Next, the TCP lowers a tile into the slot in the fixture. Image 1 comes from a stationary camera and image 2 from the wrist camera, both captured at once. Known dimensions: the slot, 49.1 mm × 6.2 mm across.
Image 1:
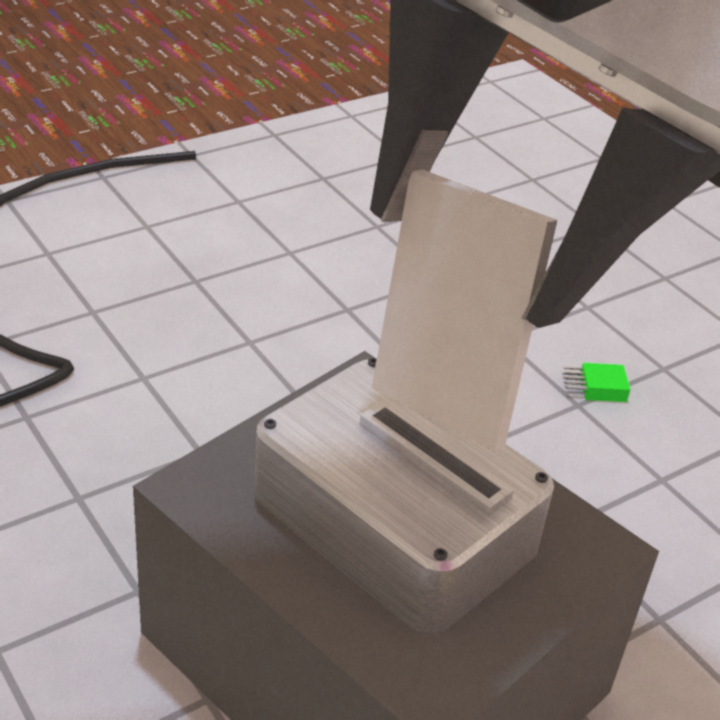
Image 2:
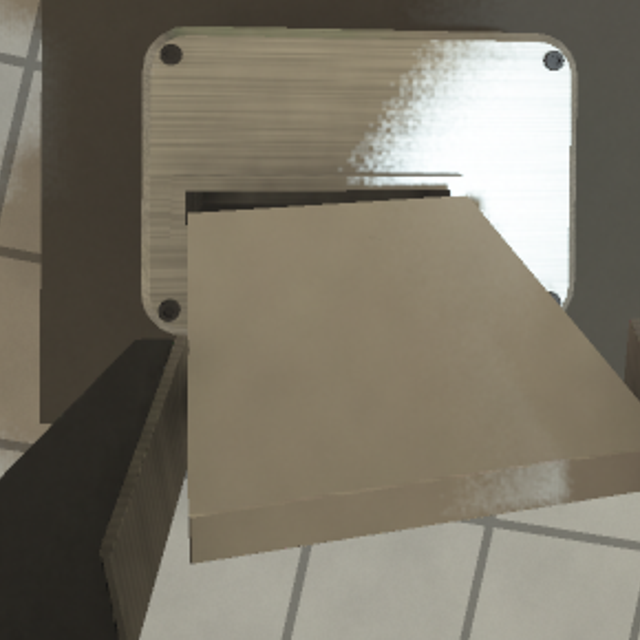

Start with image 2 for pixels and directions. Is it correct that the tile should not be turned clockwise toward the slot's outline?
No
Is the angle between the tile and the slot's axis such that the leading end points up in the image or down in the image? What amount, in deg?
up, 14.3°
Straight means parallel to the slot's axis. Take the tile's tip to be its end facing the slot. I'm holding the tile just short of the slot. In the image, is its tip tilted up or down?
Up
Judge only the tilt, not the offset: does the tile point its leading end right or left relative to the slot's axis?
left
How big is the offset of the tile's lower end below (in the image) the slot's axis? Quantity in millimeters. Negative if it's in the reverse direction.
0.2
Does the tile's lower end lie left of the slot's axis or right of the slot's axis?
right
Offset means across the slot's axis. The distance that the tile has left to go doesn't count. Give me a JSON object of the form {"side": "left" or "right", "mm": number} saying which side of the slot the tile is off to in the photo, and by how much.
{"side": "right", "mm": 1.8}
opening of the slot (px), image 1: [435, 451]
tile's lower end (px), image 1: [436, 417]
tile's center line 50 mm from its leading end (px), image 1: [467, 264]
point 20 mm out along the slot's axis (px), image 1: [442, 403]
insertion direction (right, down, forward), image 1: [-0.08, 0.77, 0.63]
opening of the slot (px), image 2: [320, 207]
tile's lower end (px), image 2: [332, 218]
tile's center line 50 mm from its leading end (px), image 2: [398, 378]
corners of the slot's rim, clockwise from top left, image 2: [185, 190], [450, 189], [450, 222], [185, 224]
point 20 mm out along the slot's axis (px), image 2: [323, 223]
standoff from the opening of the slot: 13.0 mm
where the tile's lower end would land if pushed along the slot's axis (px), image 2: [330, 207]
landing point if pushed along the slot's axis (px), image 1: [431, 447]
